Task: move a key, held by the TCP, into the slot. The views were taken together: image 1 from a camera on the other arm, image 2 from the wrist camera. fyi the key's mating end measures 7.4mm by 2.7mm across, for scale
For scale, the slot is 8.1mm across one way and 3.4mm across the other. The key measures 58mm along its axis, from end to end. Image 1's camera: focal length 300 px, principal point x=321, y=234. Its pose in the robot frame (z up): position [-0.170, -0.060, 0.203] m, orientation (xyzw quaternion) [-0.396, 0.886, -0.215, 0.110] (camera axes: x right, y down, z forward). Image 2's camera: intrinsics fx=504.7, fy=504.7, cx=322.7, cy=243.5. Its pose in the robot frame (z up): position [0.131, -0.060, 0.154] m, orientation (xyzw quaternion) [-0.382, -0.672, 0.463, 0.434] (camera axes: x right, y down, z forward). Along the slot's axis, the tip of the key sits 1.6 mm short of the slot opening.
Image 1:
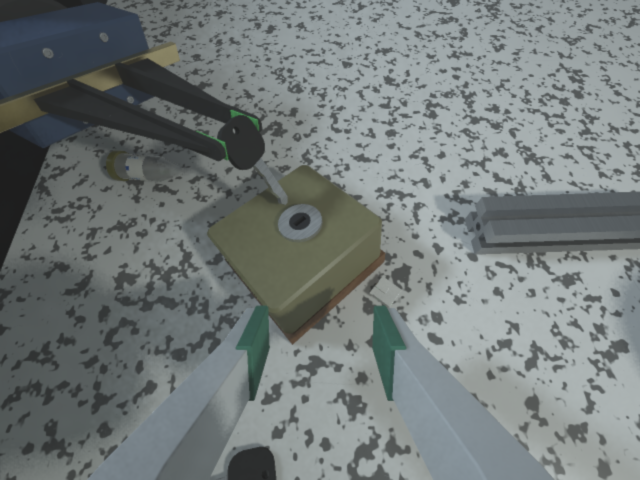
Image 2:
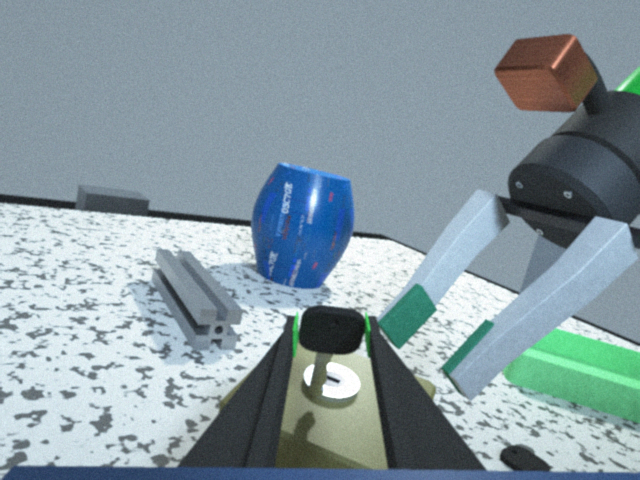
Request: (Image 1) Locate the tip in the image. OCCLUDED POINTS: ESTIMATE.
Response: x=285, y=203

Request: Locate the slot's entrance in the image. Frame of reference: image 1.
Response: x=299, y=221

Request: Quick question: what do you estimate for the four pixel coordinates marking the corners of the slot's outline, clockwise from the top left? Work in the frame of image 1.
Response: x=292, y=223, x=303, y=215, x=306, y=218, x=296, y=226

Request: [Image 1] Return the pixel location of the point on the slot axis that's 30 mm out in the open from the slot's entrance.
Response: x=289, y=186

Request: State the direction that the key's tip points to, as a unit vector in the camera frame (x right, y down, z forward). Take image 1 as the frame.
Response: [0.44, 0.66, 0.62]

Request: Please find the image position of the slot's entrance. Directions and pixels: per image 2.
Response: x=332, y=379

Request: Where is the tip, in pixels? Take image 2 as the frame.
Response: x=316, y=393

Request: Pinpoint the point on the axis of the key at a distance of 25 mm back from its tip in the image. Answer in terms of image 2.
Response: x=324, y=360

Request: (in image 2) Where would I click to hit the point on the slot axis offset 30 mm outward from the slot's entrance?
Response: x=343, y=324

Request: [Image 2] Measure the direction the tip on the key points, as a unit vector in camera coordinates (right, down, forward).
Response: [-0.14, 0.74, 0.66]

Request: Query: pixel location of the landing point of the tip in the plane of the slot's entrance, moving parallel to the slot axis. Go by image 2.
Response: x=315, y=396

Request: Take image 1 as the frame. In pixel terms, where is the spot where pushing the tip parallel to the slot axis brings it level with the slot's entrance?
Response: x=285, y=205

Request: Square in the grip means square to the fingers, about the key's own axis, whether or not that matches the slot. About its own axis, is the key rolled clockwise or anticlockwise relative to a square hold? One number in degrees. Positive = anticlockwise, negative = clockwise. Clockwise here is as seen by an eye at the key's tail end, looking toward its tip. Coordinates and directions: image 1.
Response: -2

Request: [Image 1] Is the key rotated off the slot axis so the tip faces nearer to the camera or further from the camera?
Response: nearer

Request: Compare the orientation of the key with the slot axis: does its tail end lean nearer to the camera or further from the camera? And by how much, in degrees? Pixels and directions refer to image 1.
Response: 16 deg further

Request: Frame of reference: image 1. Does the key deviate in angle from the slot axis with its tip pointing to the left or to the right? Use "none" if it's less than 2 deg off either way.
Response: right

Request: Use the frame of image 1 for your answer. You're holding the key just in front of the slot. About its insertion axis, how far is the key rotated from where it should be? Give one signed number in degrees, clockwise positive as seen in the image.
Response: -23°

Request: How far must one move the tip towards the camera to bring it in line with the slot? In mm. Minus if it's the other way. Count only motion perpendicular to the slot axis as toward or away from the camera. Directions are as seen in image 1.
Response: 16

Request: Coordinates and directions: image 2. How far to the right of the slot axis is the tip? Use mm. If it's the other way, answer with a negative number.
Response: -6
